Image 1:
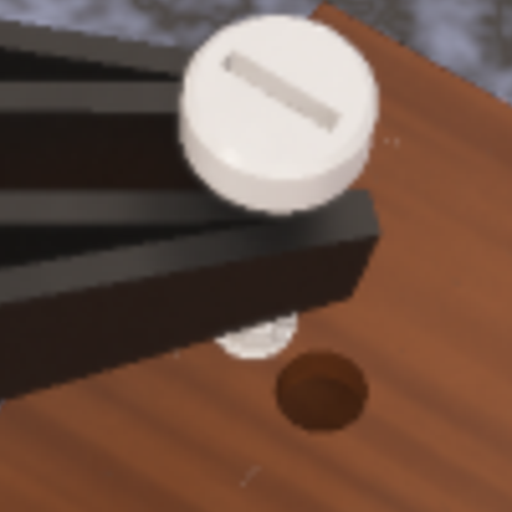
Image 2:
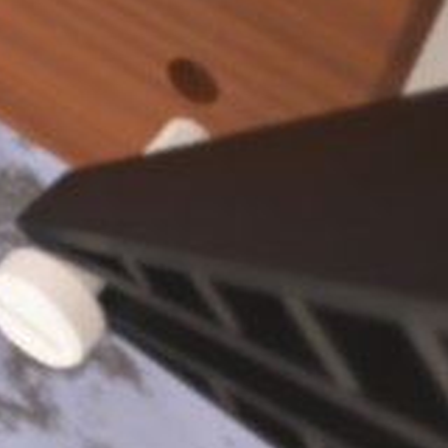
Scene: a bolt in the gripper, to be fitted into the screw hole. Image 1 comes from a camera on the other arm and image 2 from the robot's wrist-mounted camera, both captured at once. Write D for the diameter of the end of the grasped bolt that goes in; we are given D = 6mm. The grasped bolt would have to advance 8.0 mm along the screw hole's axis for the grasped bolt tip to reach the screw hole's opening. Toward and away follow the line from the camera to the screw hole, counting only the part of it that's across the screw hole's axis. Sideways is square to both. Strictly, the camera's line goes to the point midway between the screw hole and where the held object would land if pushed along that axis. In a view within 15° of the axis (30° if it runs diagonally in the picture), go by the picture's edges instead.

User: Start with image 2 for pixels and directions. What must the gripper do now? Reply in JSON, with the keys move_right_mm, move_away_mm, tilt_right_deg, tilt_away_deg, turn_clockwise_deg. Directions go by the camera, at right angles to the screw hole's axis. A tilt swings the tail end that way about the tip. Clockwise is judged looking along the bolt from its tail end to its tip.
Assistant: {"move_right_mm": -3.9, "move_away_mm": 2.9, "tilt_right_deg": 2, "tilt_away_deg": -3, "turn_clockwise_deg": 0}
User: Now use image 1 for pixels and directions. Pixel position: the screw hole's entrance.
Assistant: [321, 391]
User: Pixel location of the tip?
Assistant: [252, 321]
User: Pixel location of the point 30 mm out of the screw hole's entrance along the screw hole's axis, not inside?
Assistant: [331, 155]
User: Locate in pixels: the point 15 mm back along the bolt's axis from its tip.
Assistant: [267, 201]
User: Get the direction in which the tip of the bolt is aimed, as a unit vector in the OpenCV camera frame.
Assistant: [-0.07, 0.41, 0.91]
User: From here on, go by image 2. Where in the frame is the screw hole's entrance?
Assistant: [193, 81]
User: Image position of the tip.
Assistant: [193, 140]
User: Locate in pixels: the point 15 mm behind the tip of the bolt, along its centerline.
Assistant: [105, 238]
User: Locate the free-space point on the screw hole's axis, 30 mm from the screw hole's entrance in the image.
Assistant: [30, 272]
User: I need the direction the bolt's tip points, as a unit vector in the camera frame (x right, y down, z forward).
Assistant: [0.61, -0.60, 0.52]
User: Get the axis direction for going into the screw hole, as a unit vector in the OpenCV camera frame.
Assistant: [0.57, -0.59, 0.57]
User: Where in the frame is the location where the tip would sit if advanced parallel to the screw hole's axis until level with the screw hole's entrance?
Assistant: [232, 92]
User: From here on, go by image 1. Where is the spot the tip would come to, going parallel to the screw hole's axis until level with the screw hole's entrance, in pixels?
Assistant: [252, 378]
